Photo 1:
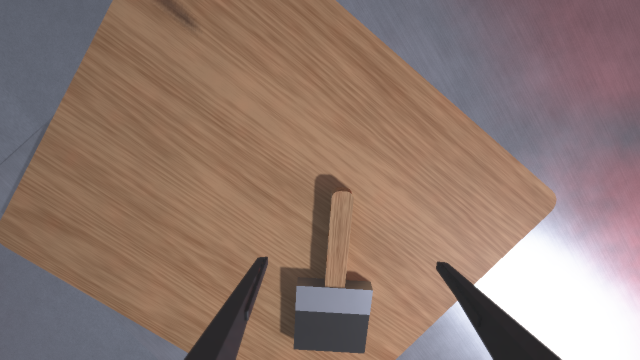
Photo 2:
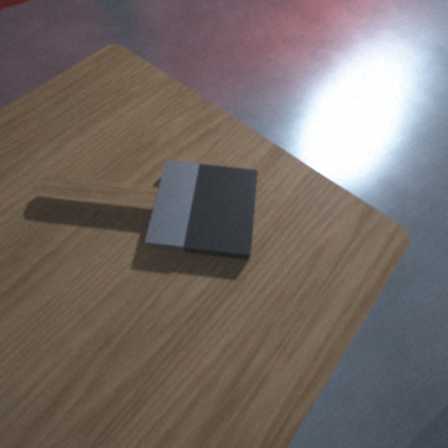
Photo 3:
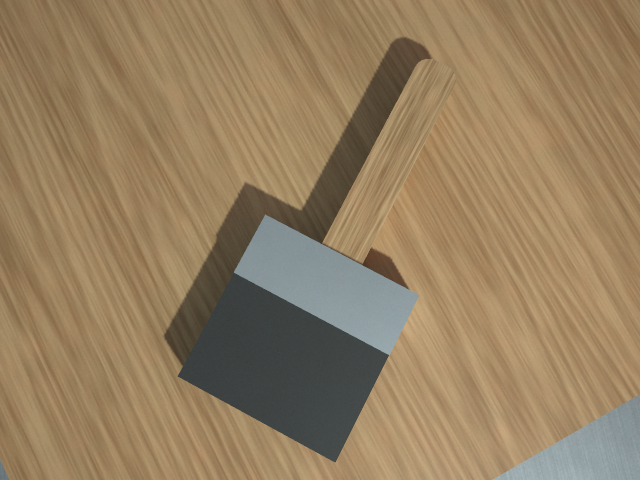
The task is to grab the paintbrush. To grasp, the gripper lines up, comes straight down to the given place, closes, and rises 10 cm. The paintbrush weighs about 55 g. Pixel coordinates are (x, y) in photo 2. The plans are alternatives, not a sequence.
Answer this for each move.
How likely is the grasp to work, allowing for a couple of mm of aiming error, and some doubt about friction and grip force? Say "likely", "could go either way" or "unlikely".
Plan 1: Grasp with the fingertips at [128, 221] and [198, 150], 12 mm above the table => could go either way
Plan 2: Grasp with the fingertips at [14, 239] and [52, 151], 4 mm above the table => unlikely
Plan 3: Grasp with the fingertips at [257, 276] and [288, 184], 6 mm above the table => unlikely
